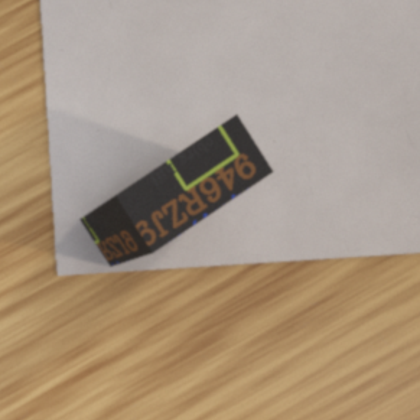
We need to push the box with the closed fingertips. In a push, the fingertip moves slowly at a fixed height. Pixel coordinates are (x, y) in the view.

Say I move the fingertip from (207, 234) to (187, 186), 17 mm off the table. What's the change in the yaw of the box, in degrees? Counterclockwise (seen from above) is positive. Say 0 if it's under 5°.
16

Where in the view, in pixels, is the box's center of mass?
(167, 197)
